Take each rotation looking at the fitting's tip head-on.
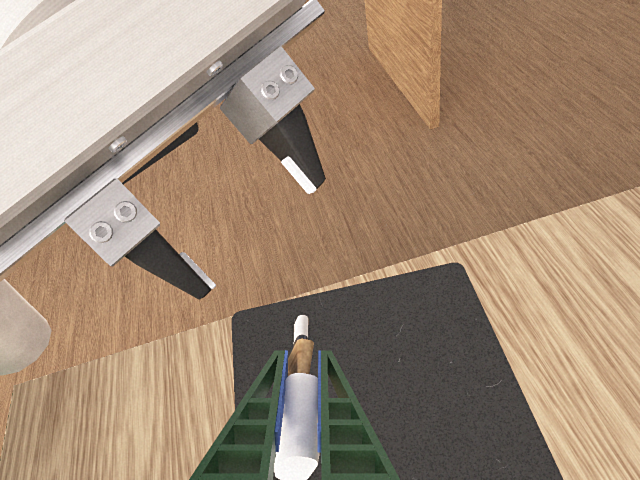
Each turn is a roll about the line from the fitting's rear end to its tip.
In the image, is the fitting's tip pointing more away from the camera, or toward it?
Away
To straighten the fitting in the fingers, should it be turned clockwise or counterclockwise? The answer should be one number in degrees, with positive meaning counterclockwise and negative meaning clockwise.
-18.6
